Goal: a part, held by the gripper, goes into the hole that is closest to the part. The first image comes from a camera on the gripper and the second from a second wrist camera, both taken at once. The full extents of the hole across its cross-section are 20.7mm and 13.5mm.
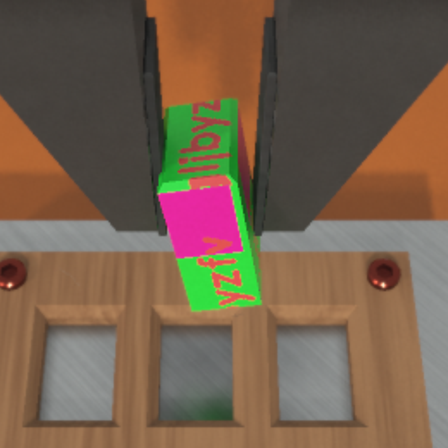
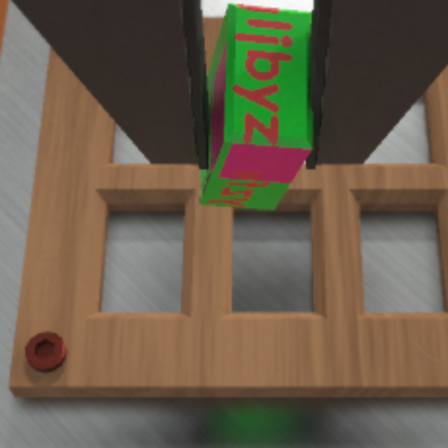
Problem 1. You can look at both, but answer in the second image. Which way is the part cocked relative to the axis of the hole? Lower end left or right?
left
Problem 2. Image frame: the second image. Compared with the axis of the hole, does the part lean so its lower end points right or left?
left
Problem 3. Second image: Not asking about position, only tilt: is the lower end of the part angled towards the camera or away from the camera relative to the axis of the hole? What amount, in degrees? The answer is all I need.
13° away
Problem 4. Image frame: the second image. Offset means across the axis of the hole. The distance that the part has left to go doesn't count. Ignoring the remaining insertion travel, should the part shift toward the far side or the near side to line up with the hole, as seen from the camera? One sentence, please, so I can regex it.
It should shift toward the far side.
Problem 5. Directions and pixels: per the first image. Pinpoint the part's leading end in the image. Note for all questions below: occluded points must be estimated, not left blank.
(227, 268)
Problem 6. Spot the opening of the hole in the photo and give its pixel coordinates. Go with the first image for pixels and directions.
(196, 363)
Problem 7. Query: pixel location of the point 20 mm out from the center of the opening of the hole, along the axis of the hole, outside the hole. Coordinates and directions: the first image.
(194, 312)
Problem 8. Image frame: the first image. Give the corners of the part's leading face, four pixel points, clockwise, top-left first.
(202, 235), (254, 229), (256, 304), (199, 310)
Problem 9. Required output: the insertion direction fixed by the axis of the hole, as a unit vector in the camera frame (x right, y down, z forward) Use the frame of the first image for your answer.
[0.00, 0.46, 0.89]
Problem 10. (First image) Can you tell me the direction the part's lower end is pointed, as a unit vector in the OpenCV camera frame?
[0.17, 0.63, 0.75]
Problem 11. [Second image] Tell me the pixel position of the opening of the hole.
(272, 251)
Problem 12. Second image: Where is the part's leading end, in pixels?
(237, 149)
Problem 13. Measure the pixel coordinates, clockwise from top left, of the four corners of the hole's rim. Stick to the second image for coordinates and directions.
(232, 198), (311, 198), (314, 307), (231, 307)
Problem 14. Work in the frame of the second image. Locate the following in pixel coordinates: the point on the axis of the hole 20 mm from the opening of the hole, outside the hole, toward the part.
(274, 188)
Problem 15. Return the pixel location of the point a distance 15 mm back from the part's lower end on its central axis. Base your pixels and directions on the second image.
(256, 105)
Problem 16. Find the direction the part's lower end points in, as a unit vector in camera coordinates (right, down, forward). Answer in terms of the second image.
[-0.17, 0.25, 0.95]
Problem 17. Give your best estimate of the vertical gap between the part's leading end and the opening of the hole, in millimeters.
32.0
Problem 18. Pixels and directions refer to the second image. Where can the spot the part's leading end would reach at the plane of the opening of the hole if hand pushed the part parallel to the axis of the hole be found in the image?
(241, 257)
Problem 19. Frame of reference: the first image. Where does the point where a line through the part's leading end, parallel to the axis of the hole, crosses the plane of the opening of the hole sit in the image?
(224, 357)
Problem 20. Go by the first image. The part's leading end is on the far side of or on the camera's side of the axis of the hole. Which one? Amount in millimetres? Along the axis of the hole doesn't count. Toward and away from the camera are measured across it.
1.2 mm to the far side
